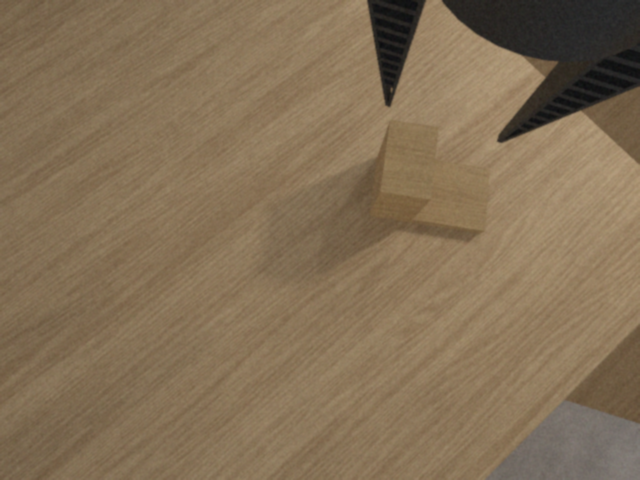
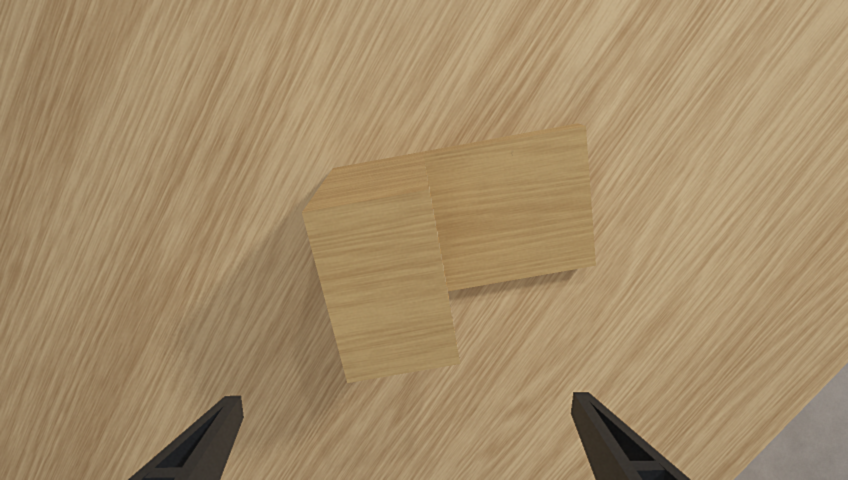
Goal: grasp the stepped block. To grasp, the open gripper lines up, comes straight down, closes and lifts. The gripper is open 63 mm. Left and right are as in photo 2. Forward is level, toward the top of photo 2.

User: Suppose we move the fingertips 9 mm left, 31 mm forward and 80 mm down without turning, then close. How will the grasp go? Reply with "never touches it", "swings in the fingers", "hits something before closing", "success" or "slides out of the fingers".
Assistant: slides out of the fingers
